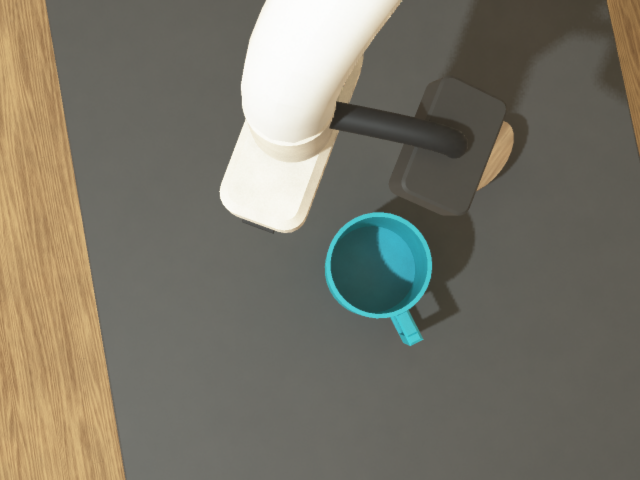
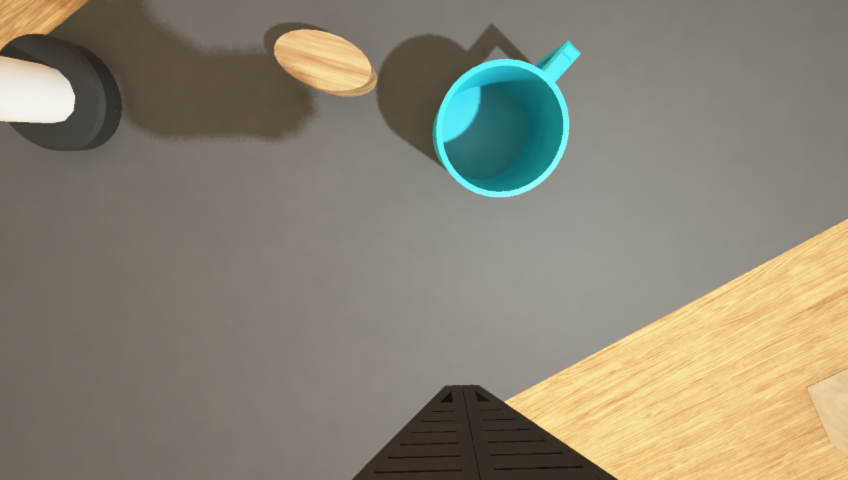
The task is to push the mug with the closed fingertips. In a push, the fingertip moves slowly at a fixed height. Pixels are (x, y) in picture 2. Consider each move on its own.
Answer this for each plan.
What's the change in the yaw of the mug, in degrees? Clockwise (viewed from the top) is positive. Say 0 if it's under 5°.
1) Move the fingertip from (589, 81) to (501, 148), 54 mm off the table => 24
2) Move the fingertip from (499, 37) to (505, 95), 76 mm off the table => 0
